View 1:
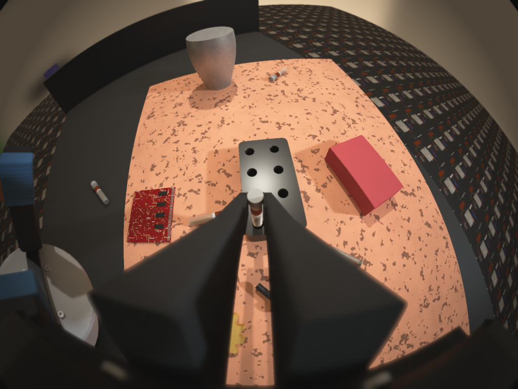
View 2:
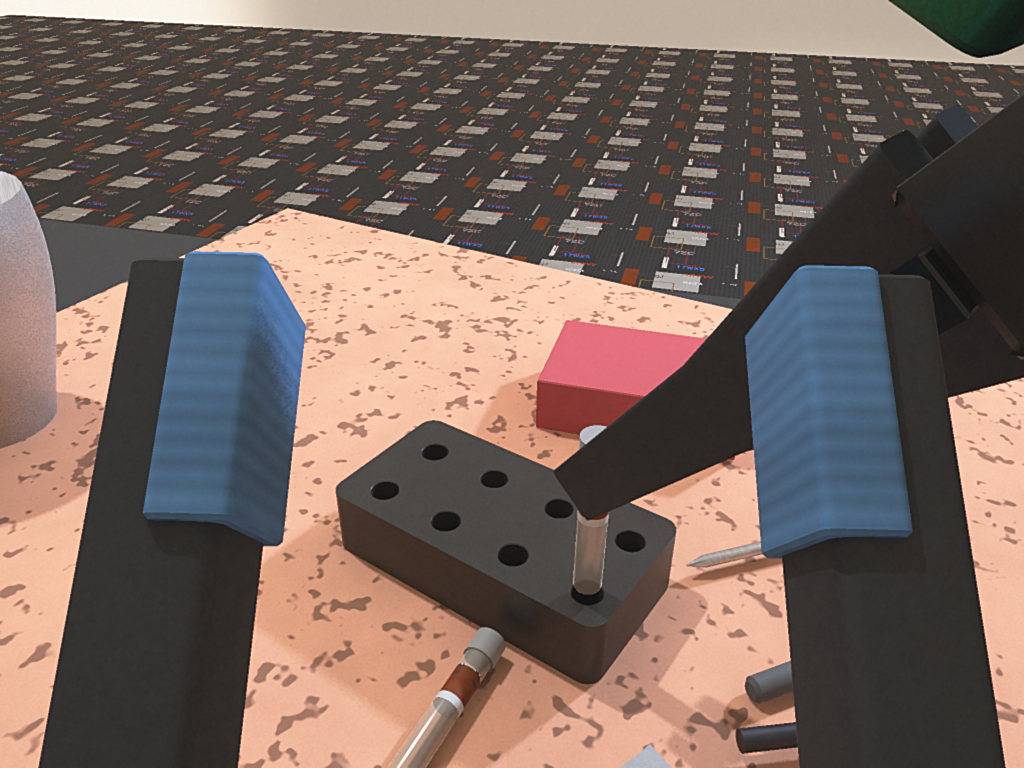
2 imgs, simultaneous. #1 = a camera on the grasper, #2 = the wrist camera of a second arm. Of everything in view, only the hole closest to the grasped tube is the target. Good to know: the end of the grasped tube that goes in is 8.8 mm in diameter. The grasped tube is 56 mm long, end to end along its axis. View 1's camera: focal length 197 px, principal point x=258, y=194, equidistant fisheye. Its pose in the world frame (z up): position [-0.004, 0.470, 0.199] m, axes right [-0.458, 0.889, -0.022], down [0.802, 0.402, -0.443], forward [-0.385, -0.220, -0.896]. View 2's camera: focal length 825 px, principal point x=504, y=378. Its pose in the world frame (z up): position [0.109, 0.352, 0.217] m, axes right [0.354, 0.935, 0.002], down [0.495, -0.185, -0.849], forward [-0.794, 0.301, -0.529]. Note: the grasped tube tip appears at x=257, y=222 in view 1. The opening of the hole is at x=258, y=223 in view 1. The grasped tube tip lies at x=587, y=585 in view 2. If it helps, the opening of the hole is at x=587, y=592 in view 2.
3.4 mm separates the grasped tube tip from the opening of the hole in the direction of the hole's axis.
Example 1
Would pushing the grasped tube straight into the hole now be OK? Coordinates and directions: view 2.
Yes. It's lined up and straight, so push it straight in.
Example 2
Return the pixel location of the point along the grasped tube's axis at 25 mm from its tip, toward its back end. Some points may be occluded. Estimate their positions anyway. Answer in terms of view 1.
x=256, y=212
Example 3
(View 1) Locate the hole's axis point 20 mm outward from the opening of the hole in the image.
x=257, y=216
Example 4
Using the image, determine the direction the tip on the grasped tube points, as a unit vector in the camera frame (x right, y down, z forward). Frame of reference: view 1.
[0.02, 0.44, 0.90]
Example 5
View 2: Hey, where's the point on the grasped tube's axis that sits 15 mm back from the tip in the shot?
x=590, y=548
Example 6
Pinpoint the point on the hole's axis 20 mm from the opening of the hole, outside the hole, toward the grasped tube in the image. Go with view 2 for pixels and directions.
x=591, y=544
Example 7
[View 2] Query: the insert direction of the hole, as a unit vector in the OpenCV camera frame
[0.00, 0.85, 0.53]
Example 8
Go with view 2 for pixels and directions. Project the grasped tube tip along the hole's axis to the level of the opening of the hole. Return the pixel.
x=586, y=592
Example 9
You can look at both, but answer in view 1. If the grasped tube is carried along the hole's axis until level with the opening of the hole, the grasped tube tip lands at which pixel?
x=257, y=223
